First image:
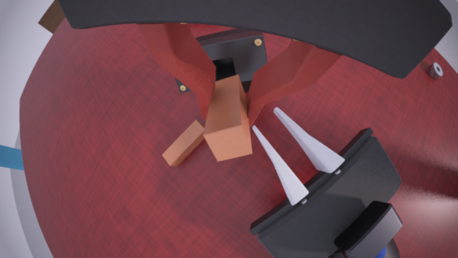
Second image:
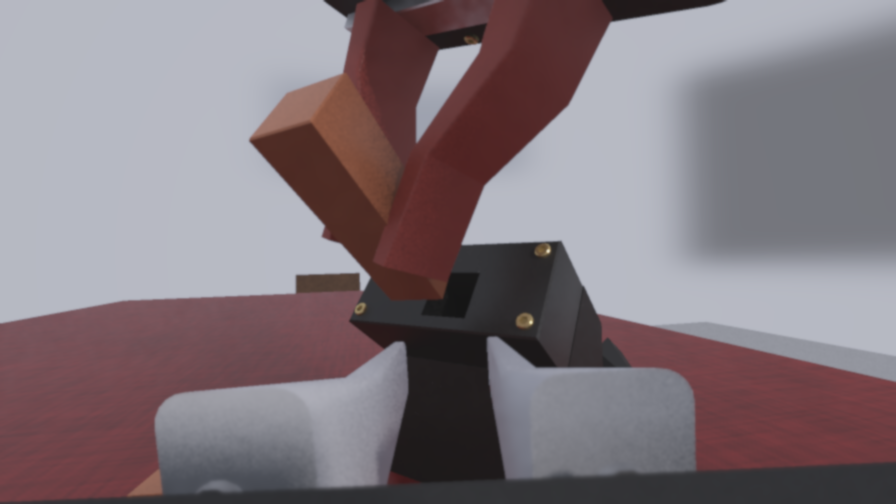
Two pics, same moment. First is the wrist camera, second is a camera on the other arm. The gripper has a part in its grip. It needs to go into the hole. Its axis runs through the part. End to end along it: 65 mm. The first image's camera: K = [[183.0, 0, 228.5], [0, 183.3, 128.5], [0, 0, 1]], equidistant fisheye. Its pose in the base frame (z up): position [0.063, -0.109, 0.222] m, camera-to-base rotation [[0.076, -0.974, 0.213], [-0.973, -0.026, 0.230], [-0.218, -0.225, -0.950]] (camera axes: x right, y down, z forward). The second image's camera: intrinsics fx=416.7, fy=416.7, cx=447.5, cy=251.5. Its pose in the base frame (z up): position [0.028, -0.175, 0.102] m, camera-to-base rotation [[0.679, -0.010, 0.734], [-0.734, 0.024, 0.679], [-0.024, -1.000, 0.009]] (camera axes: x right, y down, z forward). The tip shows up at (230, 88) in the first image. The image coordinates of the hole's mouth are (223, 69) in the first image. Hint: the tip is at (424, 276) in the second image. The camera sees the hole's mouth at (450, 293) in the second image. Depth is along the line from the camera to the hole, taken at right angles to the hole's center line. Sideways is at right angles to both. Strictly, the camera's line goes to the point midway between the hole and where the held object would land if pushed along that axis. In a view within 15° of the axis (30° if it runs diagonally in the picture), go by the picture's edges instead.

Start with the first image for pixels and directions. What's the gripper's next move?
Tilt the part's back end 3 deg to the left and 3 deg further from the camera, pivoting on its tip. Twist it 7 deg clockwise, as seen from its back end. Move the part 0.0090 m to the left and 0.0048 m nearer to the camera. Then slide it straight in.
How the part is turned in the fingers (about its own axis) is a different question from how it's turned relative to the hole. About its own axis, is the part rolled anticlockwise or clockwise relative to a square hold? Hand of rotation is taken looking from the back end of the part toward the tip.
Anticlockwise
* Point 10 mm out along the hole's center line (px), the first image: (222, 73)
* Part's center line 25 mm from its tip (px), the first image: (229, 104)
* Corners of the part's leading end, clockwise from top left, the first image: (215, 82), (237, 74), (244, 95), (223, 101)
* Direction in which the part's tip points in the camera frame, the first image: [0.02, -0.60, 0.80]
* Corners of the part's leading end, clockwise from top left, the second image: (409, 257), (455, 253), (442, 298), (393, 300)
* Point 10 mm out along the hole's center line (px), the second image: (437, 279)
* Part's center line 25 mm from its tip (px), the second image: (386, 225)
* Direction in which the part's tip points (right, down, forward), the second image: [0.40, 0.62, 0.67]
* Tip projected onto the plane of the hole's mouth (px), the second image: (457, 313)
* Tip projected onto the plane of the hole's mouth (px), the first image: (232, 76)
